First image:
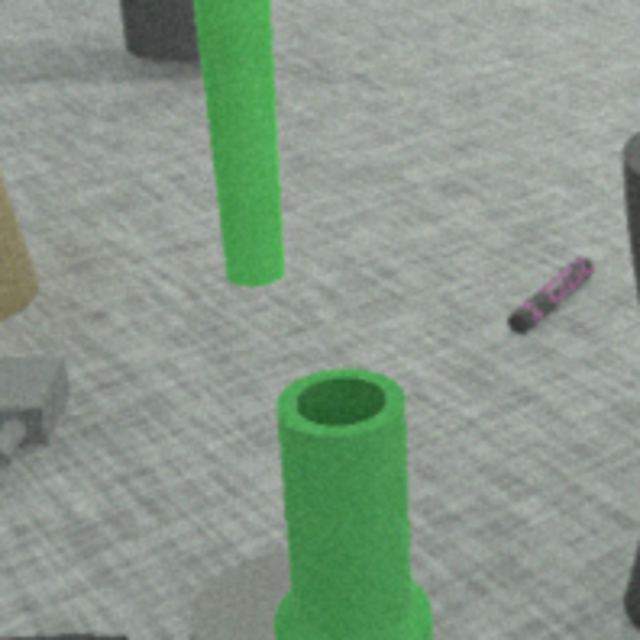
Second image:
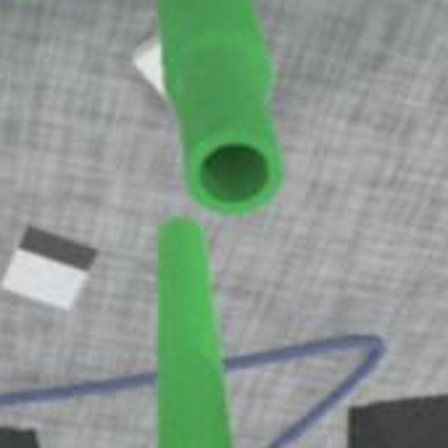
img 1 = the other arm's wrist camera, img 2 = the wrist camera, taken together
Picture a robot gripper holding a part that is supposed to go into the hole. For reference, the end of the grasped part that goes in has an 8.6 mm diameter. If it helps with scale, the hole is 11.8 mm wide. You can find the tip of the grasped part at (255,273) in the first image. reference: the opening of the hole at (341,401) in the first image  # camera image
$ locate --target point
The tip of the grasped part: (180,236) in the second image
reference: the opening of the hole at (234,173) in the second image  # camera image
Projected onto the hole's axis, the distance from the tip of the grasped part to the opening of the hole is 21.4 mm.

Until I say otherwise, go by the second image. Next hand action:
Shift the part 0.0093 m right and 0.0044 m away from the camera. Then slide it straight in.
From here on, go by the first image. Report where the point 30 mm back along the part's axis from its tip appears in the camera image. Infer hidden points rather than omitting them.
(235,28)
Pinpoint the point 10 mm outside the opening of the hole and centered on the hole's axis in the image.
(337,333)
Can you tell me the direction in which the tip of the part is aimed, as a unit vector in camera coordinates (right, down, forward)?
[-0.01, 0.90, 0.44]
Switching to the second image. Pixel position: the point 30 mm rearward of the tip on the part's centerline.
(190,389)
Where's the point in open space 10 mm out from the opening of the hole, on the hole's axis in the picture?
(240,208)
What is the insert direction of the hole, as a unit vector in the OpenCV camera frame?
[-0.02, -0.56, 0.83]
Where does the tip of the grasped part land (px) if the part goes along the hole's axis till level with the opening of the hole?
(175,158)
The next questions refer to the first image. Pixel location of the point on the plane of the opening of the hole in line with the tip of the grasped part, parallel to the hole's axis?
(268,426)
